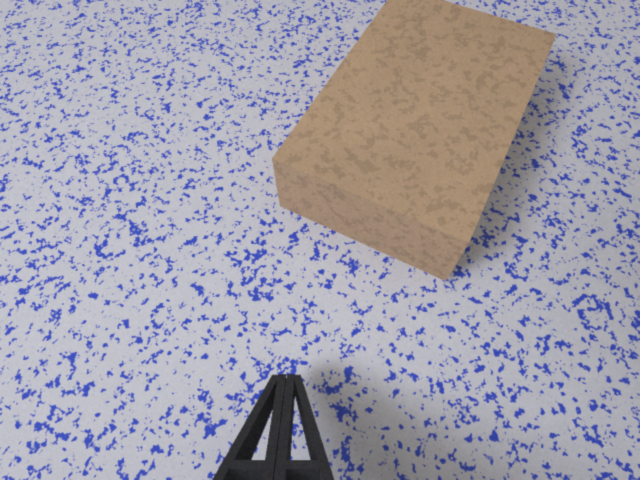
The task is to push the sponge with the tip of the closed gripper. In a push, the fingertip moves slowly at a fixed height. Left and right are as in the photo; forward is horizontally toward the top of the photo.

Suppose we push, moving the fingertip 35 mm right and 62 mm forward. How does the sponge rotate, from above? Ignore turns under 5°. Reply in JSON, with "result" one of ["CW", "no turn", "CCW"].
{"result": "no turn"}
